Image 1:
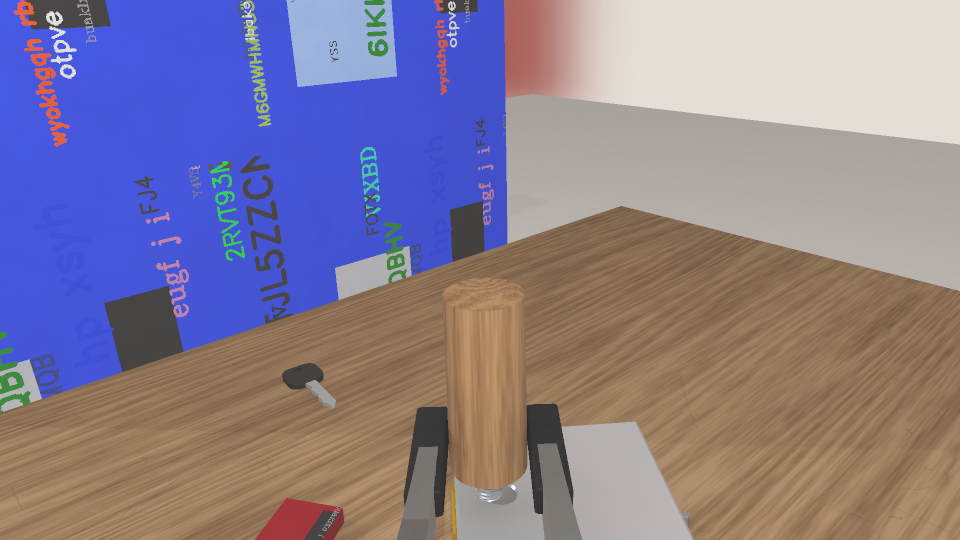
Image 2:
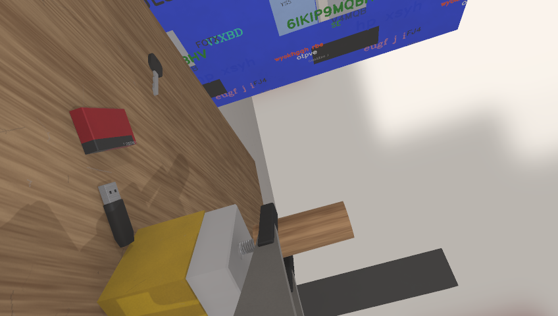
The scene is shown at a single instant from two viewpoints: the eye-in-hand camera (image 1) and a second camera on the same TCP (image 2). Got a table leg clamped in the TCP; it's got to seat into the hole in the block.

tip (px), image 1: [489, 493]
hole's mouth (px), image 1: [501, 493]
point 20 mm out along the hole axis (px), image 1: [500, 439]
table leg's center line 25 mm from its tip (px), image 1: [487, 424]
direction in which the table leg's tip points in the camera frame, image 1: [0.02, 0.93, 0.37]
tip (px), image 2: [241, 248]
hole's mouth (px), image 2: [240, 251]
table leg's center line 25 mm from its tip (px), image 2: [280, 237]
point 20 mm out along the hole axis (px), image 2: [271, 243]
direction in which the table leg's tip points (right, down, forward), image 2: [-0.95, 0.29, 0.10]
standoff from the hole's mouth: 1.9 mm
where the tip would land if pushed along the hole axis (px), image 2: [238, 249]
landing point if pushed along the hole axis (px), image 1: [489, 498]

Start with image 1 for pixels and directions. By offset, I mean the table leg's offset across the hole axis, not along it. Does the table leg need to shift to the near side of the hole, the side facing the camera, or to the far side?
far

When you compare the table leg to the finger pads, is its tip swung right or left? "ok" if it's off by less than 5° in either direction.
ok

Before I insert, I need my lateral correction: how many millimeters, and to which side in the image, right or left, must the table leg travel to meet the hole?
3.6 mm, right

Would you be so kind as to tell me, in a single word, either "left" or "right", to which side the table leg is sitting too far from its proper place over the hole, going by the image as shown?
left

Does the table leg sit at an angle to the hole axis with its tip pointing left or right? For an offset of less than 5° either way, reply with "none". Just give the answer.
none
